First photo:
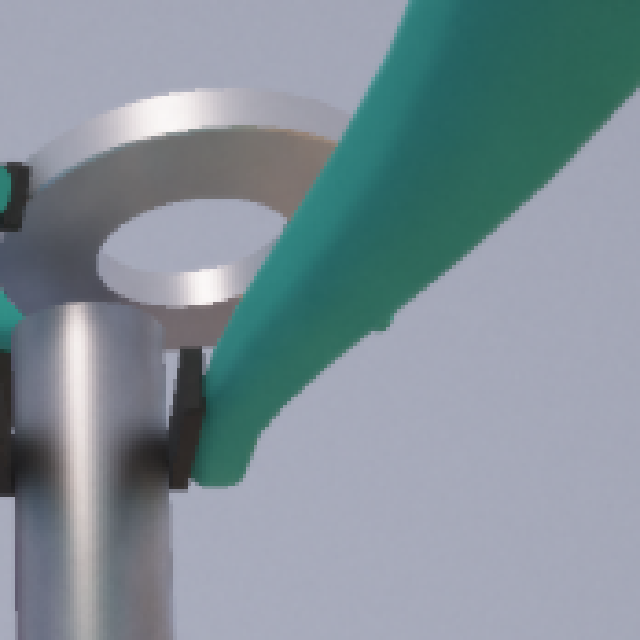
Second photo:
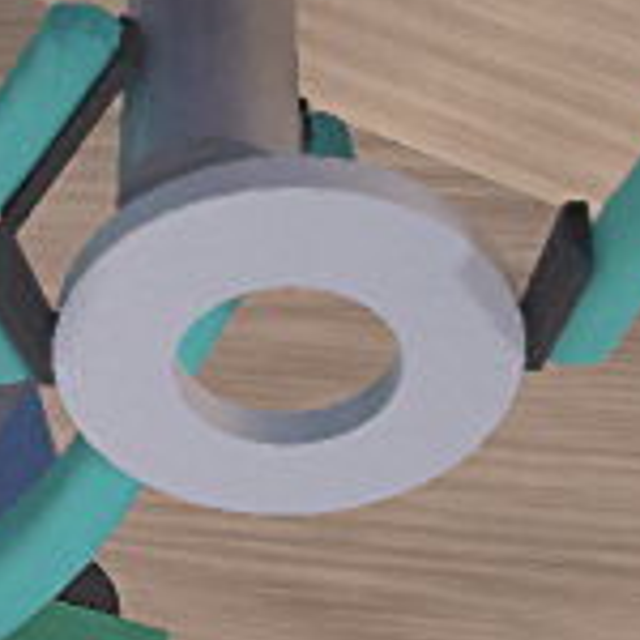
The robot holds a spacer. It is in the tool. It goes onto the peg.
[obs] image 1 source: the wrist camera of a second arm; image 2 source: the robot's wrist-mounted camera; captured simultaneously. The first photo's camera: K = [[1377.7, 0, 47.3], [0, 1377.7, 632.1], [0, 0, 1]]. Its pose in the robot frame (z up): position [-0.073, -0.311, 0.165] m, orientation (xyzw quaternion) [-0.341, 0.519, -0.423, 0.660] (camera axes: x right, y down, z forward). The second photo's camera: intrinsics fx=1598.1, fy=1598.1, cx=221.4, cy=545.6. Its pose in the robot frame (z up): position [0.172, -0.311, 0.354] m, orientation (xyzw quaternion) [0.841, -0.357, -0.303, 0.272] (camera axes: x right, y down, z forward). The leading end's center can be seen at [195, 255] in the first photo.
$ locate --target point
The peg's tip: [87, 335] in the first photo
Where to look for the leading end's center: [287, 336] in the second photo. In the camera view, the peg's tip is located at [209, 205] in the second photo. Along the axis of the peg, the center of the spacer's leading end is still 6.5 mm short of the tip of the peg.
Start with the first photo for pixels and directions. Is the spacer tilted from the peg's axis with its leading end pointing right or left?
right
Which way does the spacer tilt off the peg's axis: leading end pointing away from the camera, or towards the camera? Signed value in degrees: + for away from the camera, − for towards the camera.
-4.1
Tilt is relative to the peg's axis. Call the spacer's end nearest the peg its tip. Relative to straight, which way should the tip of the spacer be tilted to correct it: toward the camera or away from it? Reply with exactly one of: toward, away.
away
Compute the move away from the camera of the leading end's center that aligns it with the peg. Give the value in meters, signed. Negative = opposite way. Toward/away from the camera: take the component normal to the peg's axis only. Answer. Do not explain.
0.0056
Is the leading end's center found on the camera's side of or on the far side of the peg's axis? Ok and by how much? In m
camera's side, 0.0056 m
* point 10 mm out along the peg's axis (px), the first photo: [85, 257]
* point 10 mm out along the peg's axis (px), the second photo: [208, 285]
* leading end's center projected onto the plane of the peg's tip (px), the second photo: [286, 287]
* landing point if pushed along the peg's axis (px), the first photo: [198, 308]
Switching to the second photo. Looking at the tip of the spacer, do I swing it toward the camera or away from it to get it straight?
Toward
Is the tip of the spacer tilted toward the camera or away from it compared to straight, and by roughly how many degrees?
Away from the camera, 5.1°
